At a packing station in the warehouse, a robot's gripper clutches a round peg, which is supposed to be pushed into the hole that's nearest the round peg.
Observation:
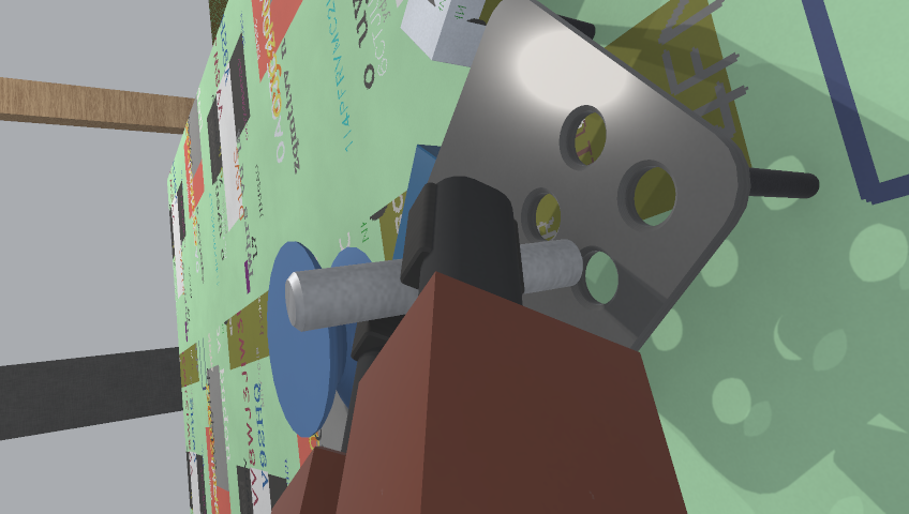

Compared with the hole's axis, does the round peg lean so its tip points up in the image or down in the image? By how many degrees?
4° up
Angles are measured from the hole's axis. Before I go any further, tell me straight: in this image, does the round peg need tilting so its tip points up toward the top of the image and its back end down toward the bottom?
No
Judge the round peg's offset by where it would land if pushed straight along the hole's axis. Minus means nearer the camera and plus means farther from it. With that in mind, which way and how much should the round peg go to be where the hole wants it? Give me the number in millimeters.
-4 mm
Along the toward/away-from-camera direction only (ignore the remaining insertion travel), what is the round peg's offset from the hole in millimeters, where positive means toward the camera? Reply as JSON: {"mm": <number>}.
{"mm": -4}
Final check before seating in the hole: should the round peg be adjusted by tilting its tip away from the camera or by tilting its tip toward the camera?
It should be adjusted by tilting its tip 6° away from the camera.
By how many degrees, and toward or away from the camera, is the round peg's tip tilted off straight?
6 degrees, toward the camera.
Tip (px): [571, 262]
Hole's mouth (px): [592, 278]
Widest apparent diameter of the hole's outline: 55 px
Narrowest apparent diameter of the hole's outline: 41 px
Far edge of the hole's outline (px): [573, 279]
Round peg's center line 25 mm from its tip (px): [469, 276]
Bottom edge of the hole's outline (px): [594, 305]
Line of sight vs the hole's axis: 43°
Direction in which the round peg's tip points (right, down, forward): [0.88, -0.11, 0.46]
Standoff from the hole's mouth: 2 mm
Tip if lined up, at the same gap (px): [585, 278]
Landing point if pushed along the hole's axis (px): [579, 261]
